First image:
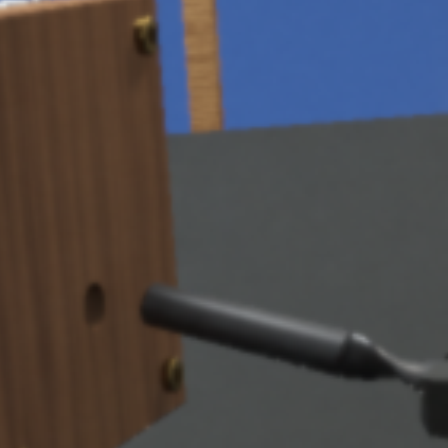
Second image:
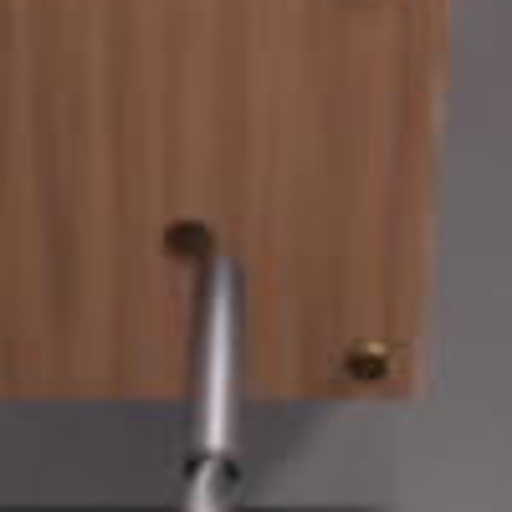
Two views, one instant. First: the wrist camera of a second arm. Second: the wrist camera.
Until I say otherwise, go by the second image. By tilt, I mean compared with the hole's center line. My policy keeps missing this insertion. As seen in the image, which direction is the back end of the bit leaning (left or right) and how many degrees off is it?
Left, 2 degrees
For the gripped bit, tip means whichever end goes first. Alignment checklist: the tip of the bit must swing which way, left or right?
left
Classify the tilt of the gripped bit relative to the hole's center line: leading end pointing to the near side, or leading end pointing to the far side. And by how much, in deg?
13° to the near side
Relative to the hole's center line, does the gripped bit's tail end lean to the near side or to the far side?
far side
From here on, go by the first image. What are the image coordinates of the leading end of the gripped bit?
[148, 303]
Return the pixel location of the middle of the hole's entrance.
[94, 306]
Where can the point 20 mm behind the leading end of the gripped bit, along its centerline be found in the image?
[301, 343]
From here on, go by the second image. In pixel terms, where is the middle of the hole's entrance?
[188, 244]
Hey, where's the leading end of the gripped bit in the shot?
[220, 275]
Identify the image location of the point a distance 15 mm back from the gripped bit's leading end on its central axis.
[215, 384]
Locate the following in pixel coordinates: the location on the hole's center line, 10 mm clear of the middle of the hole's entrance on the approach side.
[187, 295]
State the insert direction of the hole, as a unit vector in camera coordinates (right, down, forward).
[0.00, -0.59, 0.81]
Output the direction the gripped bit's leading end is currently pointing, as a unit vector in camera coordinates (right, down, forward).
[0.03, -0.75, 0.66]
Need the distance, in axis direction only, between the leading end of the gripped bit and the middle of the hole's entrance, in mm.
6
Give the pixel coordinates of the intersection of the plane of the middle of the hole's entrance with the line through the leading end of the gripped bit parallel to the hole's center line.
[219, 247]
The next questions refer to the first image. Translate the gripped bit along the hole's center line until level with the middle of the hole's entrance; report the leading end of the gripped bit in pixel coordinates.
[106, 302]
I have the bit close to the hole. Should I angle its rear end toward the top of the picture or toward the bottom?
Top
